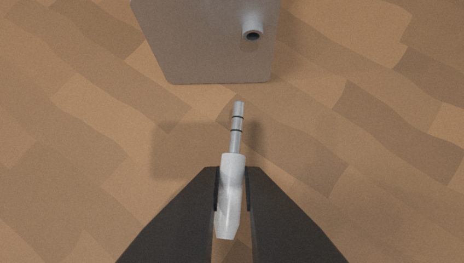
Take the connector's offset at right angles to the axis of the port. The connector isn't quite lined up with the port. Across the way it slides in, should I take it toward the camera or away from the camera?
toward
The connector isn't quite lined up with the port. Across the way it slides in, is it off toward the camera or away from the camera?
away
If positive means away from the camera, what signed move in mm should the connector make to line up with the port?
-25.8 mm
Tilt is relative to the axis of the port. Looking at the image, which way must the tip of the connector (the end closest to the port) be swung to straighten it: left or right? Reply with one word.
left
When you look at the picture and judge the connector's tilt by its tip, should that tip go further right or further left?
The tip should go further left.
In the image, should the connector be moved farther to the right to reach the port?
Yes
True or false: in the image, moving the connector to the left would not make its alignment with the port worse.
False
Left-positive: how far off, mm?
7.5 mm
